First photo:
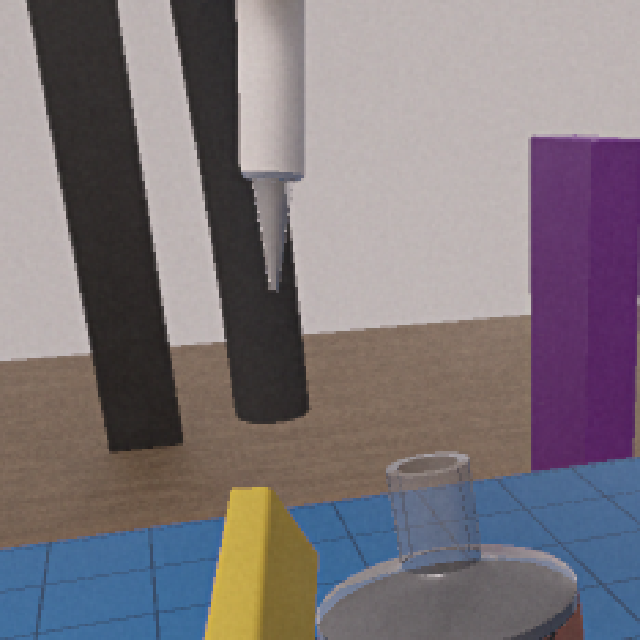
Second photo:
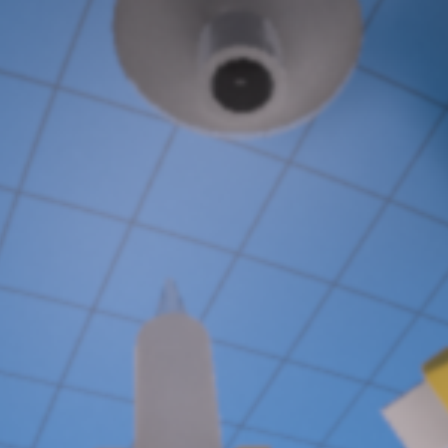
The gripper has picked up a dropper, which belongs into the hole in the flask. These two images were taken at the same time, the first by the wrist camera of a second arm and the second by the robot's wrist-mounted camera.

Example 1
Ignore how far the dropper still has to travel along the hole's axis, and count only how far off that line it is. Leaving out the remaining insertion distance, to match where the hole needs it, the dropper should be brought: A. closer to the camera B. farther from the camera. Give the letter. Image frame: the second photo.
A

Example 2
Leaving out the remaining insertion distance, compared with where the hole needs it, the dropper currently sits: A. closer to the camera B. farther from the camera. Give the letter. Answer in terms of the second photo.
B

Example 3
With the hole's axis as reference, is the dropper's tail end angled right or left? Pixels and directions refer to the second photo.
Right

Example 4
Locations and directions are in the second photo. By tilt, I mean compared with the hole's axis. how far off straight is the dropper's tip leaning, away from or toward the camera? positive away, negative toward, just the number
+9.5°

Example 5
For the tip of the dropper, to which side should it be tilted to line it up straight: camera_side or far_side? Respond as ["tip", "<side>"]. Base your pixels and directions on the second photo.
["tip", "camera_side"]

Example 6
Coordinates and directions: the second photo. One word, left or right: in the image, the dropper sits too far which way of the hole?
left

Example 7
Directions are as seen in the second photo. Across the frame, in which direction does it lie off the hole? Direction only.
left
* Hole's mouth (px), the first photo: (427, 464)
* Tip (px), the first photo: (274, 290)
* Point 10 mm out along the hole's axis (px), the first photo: (420, 416)
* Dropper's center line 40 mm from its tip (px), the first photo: (271, 61)
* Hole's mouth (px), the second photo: (242, 85)
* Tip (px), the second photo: (169, 281)
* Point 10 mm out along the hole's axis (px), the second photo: (243, 108)
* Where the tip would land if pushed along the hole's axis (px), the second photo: (176, 170)
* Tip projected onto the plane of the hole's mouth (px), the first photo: (310, 483)
